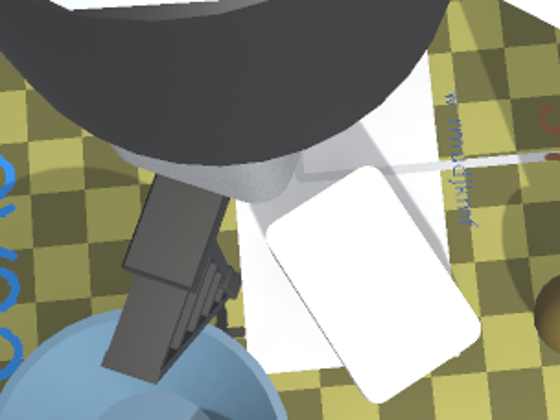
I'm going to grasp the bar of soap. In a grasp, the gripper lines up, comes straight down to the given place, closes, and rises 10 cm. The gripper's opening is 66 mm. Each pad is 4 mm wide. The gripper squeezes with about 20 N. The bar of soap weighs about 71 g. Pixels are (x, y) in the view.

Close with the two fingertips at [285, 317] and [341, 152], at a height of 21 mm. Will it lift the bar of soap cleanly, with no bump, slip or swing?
No
